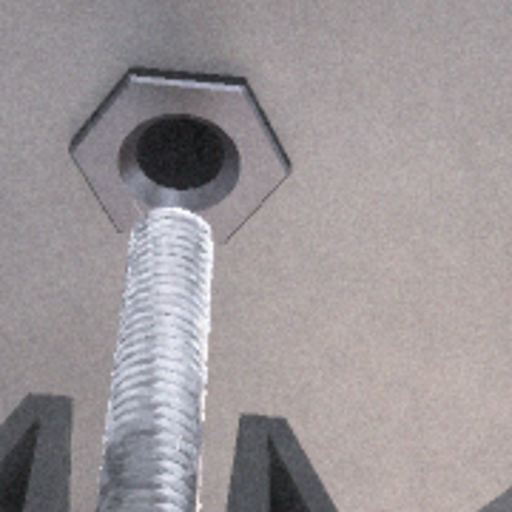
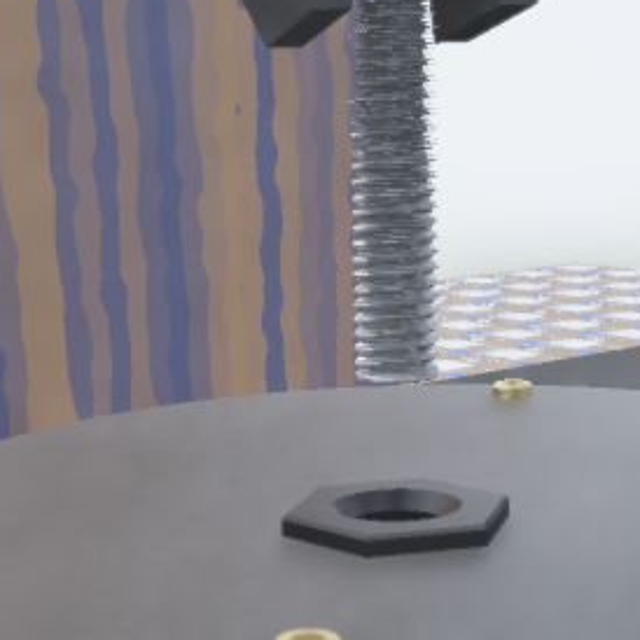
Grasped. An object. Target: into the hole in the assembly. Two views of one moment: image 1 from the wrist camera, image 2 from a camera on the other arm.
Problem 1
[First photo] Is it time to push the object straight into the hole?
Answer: Yes. It's lined up and straight, so slide it straight in.

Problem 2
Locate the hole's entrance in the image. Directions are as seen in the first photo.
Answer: [179, 164]

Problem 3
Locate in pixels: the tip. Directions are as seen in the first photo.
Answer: [172, 237]

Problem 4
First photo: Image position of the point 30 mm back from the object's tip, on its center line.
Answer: [148, 492]

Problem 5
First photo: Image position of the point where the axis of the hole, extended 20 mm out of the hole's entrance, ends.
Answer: [166, 298]

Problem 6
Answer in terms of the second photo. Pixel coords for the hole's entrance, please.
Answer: [397, 504]

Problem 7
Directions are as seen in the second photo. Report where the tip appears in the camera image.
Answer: [397, 376]

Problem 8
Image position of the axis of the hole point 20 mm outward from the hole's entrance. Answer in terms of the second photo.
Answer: [394, 287]

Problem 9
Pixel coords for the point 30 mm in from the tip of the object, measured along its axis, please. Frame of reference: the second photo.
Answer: [393, 14]

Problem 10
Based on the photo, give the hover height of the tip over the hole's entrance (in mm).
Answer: 12.1 mm

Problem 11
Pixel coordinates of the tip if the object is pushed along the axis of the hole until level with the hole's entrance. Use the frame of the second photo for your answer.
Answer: [398, 505]

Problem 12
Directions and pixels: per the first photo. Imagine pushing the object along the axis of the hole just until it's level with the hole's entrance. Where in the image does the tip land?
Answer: [179, 160]
